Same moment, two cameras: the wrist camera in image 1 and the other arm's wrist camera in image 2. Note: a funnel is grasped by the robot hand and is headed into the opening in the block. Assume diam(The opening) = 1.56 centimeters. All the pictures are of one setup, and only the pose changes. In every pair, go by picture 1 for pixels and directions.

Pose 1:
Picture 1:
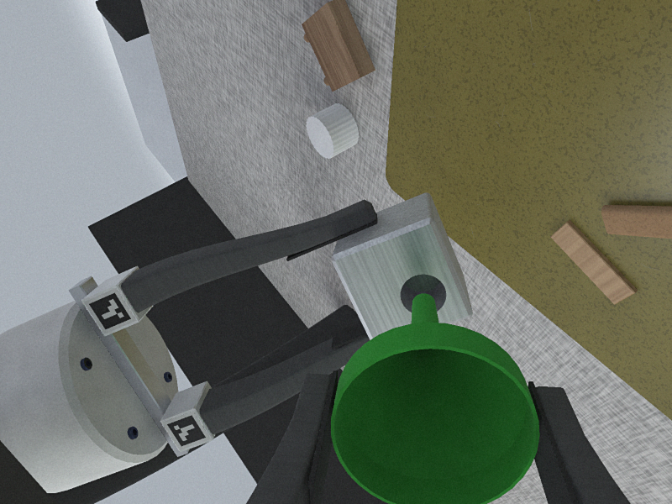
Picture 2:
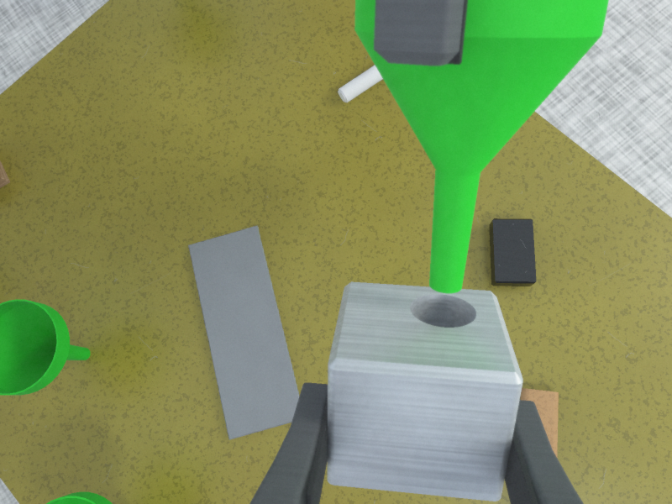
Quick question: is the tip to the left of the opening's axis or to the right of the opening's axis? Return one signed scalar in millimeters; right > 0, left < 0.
0.0
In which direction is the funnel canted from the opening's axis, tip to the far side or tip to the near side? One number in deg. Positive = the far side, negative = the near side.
0.0
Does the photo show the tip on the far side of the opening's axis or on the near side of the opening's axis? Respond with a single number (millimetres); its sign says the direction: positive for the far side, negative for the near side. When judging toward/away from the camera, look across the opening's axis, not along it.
0.0

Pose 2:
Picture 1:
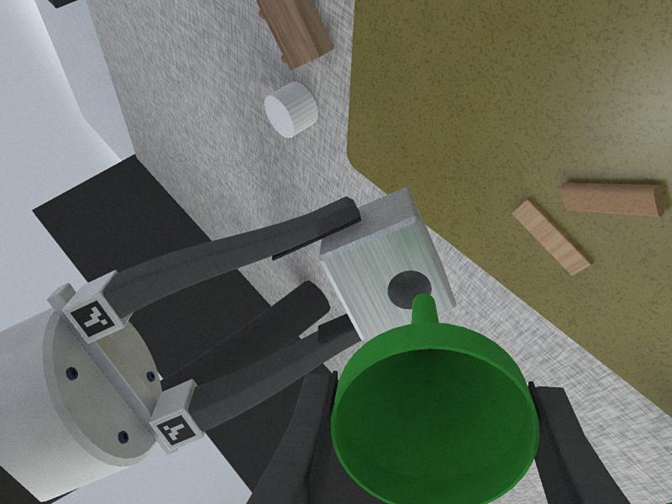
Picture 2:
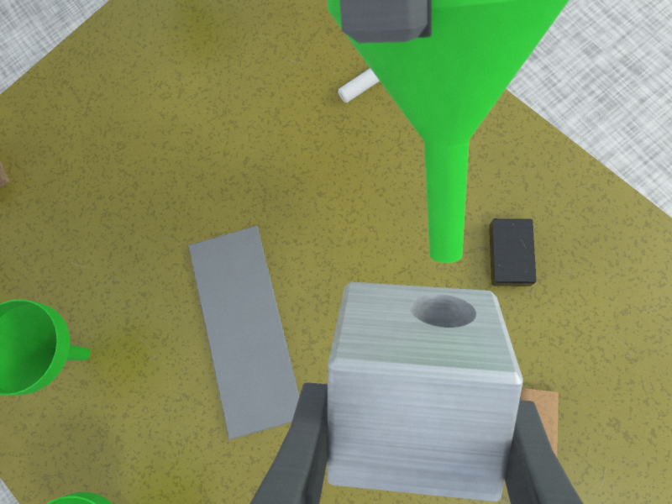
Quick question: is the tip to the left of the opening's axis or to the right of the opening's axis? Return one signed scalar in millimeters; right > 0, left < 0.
+3.7
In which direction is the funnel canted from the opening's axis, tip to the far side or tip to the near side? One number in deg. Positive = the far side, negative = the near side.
+4.6
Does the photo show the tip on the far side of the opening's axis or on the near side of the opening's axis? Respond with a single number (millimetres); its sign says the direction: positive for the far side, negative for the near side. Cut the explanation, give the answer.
-0.9

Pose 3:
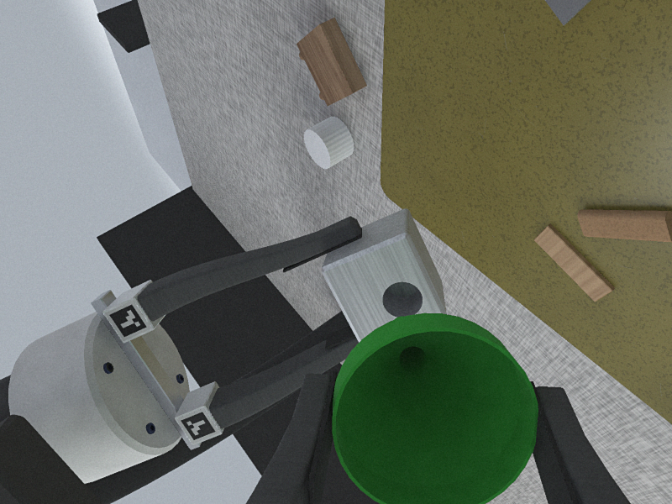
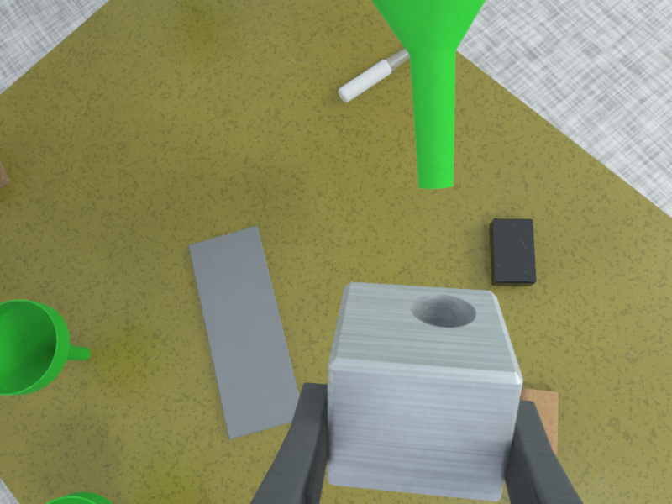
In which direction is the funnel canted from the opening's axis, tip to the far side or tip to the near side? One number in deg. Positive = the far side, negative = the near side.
+9.5
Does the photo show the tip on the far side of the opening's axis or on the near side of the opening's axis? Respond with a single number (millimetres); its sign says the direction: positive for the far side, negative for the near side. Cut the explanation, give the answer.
-4.6

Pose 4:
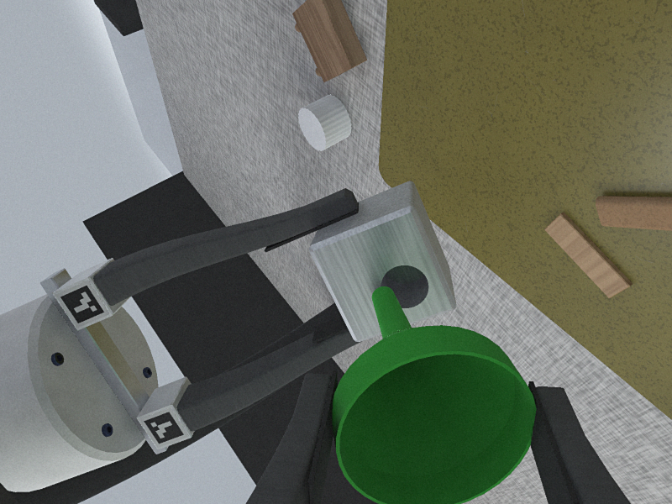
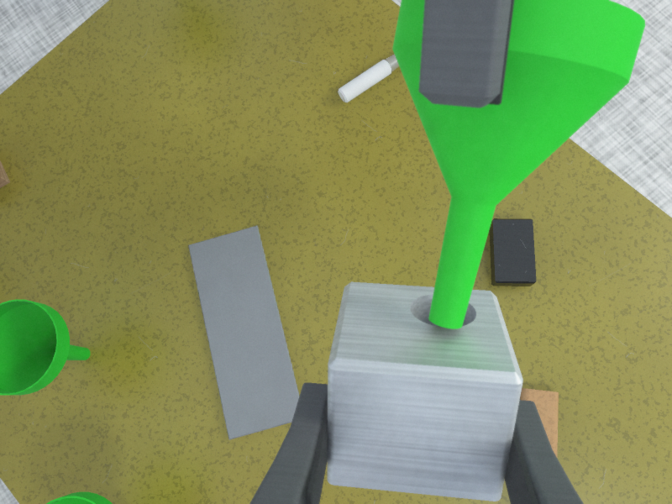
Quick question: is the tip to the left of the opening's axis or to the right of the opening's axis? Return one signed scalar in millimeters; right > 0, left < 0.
-6.9
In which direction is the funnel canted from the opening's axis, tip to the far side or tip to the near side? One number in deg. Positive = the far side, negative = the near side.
-2.4
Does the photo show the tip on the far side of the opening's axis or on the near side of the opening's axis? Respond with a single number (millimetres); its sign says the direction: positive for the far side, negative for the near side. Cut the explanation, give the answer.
+3.2

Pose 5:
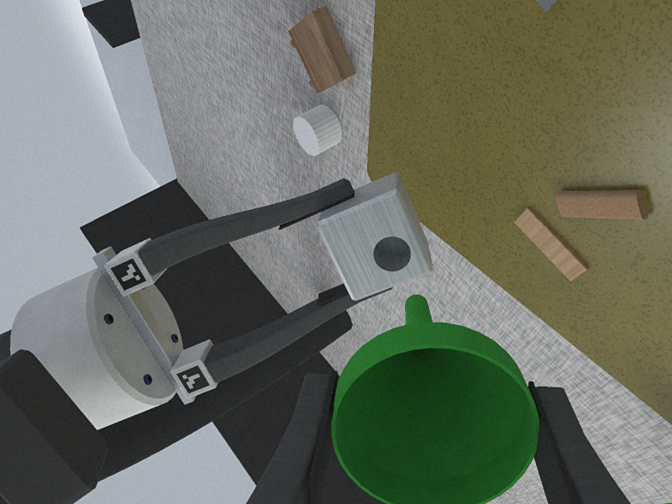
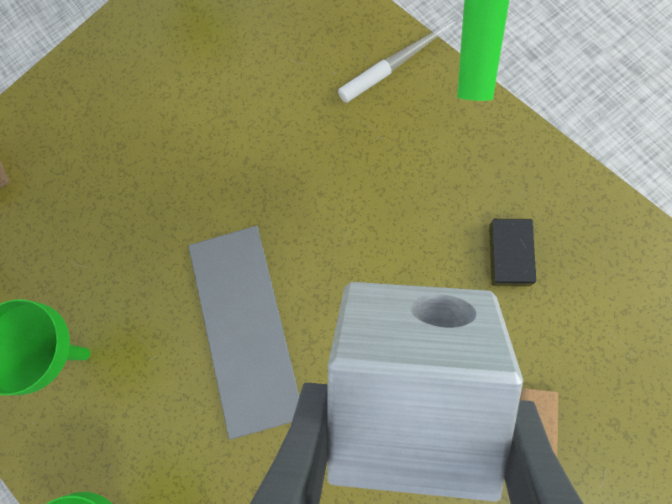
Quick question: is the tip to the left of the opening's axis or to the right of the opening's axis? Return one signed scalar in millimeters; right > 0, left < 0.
+8.0
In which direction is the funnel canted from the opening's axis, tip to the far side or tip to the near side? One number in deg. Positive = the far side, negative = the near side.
-0.2

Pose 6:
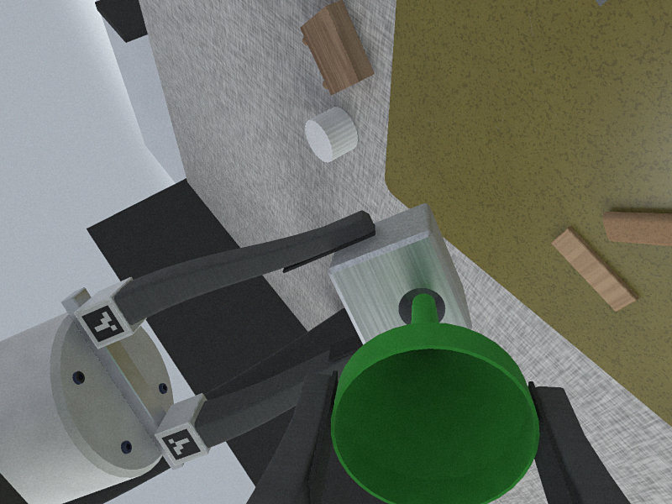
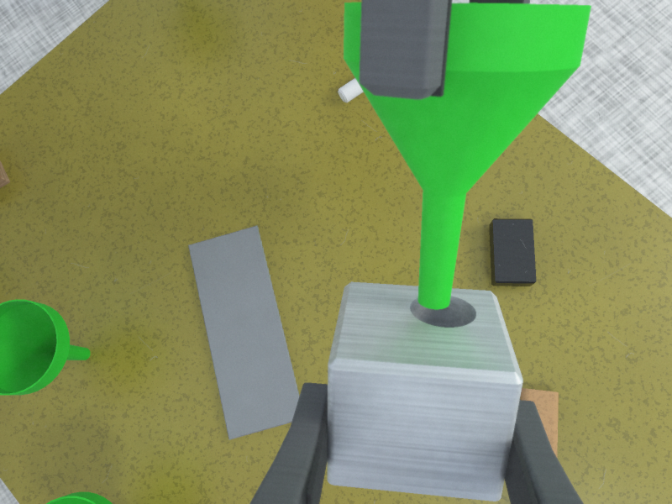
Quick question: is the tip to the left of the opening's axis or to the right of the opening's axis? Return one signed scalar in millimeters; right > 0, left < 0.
+0.8
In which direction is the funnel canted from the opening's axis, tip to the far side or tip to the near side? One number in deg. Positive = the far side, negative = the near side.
0.0
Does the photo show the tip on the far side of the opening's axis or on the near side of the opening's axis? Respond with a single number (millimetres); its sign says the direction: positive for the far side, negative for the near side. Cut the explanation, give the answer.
-2.6
